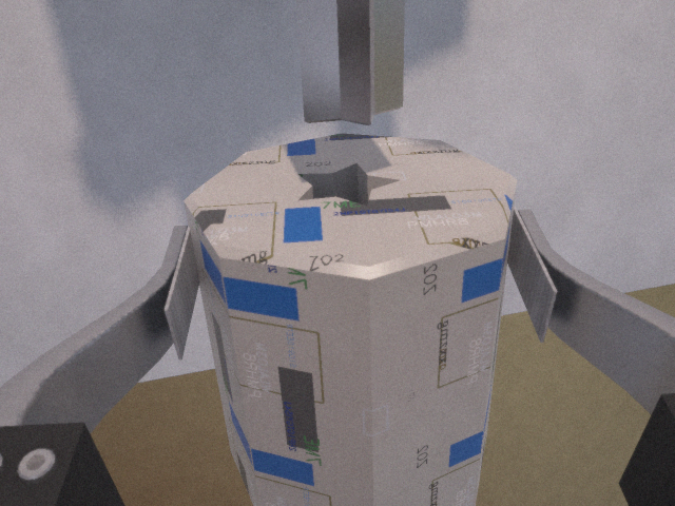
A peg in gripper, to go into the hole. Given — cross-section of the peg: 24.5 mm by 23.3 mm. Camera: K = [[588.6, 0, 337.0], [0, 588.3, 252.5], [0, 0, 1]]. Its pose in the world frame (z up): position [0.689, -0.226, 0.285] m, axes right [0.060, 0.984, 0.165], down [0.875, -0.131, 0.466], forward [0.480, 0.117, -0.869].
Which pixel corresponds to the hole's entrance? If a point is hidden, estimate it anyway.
[343, 183]

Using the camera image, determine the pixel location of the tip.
[348, 112]

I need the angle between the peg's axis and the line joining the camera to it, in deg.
73.5 degrees

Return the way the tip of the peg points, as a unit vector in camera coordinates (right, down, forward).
[0.04, 0.87, 0.50]

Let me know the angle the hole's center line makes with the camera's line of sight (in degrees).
66.9 degrees

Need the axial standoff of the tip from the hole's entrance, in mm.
17.9 mm

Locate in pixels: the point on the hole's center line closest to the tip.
[341, 113]

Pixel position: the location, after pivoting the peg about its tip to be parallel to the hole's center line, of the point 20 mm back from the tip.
[345, 21]

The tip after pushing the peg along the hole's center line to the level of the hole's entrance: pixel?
[350, 182]

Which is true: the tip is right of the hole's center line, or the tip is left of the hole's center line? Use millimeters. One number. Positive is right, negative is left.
1.7

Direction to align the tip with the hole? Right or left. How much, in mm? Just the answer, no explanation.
Left, 1.7 mm

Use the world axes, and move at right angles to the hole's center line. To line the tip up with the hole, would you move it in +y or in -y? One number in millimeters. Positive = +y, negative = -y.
-1.8

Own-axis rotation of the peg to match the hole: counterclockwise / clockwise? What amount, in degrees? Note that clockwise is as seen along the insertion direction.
0.0 degrees

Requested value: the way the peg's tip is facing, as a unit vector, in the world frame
[1.00, -0.02, -0.02]

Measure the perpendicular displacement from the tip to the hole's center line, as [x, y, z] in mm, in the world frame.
[0.0, -1.8, 0.2]
